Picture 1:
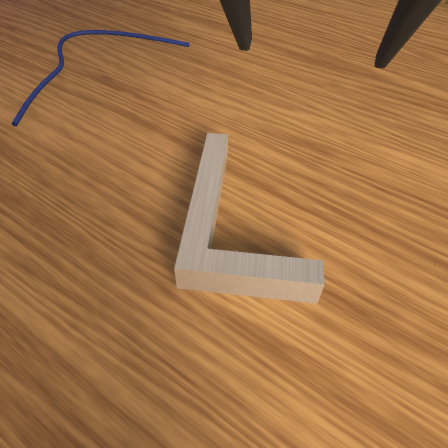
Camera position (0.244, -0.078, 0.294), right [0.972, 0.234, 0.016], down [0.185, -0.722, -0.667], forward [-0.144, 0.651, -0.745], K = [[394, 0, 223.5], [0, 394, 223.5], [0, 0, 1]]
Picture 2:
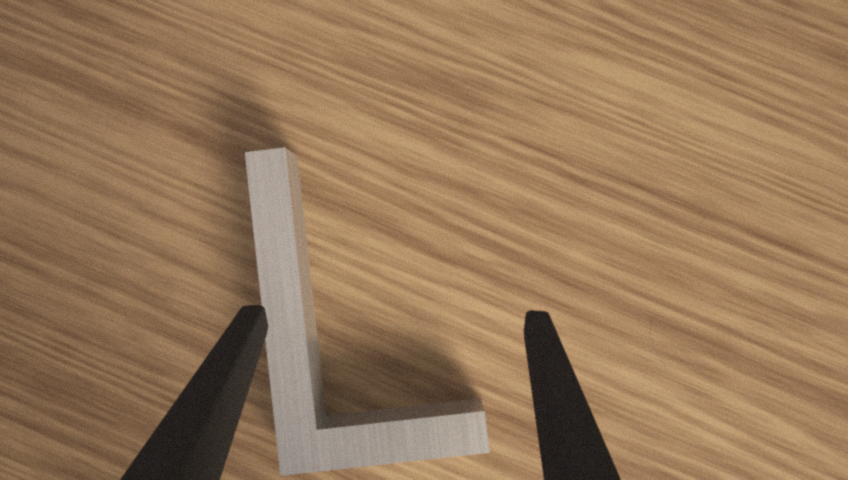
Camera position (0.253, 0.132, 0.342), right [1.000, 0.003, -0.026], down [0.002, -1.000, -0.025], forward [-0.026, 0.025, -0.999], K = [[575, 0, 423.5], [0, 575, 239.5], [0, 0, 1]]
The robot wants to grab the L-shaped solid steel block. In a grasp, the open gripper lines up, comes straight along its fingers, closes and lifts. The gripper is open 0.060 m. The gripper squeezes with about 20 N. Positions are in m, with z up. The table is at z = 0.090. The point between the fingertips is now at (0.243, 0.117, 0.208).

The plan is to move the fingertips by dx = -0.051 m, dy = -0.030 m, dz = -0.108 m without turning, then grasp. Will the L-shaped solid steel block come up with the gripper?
Yes.

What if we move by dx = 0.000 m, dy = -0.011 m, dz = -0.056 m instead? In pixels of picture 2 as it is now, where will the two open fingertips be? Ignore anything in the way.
(317, 330) and (499, 334)

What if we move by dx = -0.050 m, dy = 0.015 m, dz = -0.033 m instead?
(133, 253) and (336, 257)

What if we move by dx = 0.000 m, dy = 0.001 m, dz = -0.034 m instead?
(301, 302) and (507, 306)
